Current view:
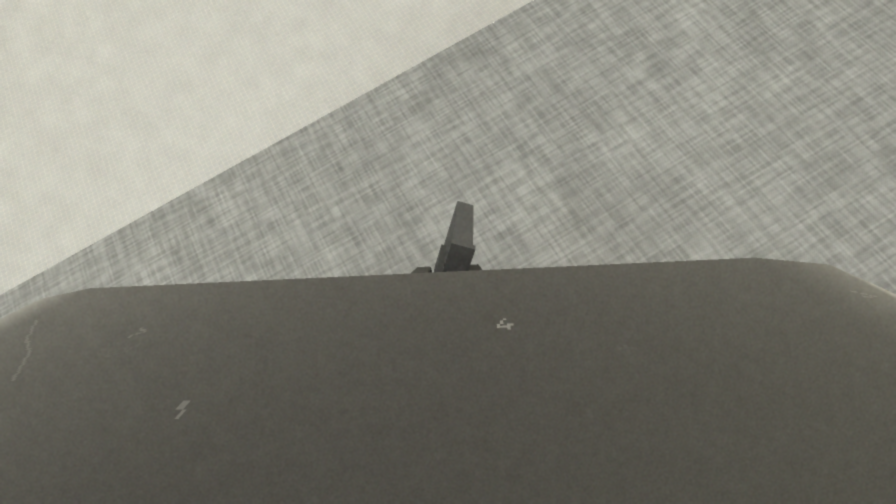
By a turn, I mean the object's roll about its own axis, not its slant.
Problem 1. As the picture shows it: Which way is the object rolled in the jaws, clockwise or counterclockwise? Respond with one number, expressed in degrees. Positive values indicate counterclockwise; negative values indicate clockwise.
-20.6

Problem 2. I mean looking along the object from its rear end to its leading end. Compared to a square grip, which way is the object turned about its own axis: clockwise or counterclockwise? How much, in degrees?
20.6° clockwise

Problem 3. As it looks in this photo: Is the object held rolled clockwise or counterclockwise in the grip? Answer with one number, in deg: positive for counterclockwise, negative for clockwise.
-20.6
